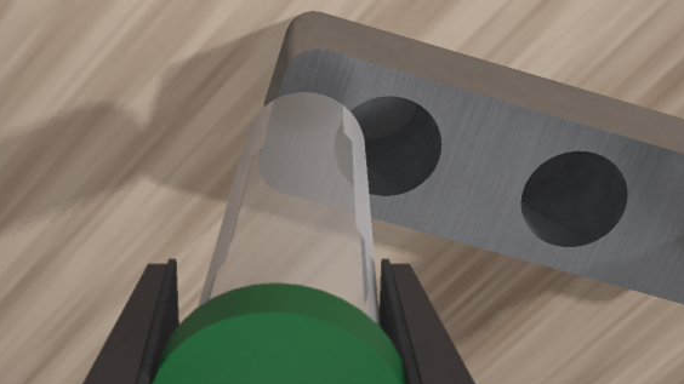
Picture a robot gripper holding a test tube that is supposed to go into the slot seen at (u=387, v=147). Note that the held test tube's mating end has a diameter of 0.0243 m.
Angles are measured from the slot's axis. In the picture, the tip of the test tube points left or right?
right

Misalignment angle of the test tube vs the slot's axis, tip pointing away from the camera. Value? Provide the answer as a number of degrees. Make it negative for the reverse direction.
1

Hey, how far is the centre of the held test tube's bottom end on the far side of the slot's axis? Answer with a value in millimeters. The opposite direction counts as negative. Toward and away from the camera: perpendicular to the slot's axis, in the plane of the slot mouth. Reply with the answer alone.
-11.6

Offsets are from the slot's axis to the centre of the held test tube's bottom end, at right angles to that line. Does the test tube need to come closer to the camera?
No.

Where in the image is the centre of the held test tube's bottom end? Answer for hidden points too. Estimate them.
(305, 146)

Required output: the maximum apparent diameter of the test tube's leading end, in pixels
106

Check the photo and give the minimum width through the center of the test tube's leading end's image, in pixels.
98

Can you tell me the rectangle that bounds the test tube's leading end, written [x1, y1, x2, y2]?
[252, 96, 358, 195]

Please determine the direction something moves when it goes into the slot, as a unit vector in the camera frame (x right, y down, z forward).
[0.01, -0.29, 0.96]

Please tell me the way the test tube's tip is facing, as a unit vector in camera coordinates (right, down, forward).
[0.07, -0.29, 0.95]

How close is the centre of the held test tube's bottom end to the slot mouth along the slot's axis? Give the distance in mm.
19.9 mm

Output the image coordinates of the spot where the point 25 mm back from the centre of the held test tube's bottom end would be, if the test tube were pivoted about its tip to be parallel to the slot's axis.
(307, 200)

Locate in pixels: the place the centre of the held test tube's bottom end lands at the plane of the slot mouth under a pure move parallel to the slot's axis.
(303, 113)

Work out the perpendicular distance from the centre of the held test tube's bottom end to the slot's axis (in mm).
21.0
